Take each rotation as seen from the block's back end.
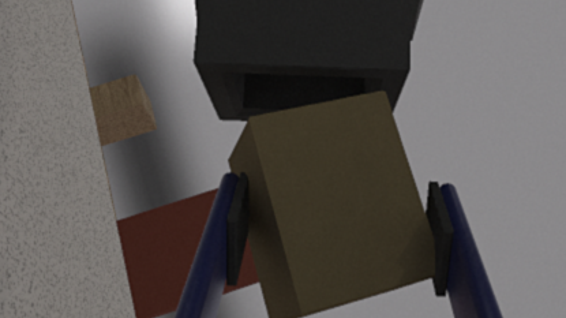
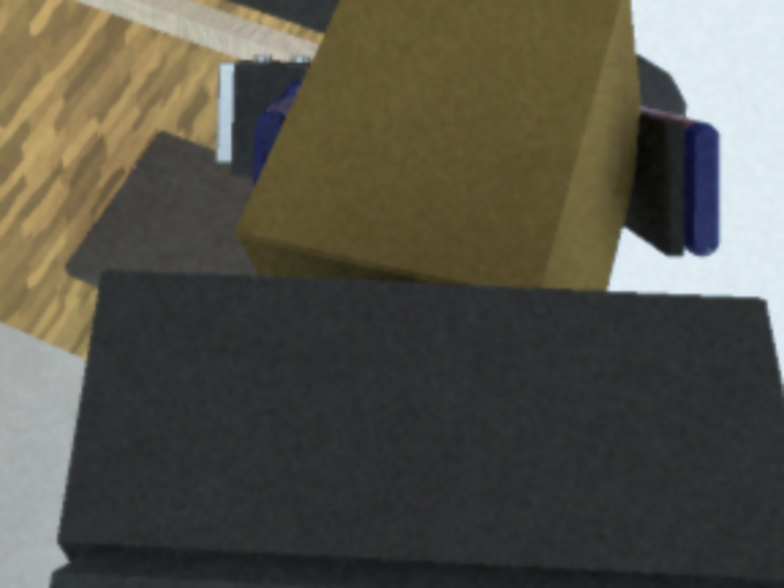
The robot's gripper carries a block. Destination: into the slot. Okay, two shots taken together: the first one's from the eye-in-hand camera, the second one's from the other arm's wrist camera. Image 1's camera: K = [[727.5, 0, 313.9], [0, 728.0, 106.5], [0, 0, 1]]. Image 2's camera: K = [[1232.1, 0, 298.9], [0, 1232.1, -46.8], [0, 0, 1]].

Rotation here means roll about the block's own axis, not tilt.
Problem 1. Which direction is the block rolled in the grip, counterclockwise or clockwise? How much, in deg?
15° clockwise
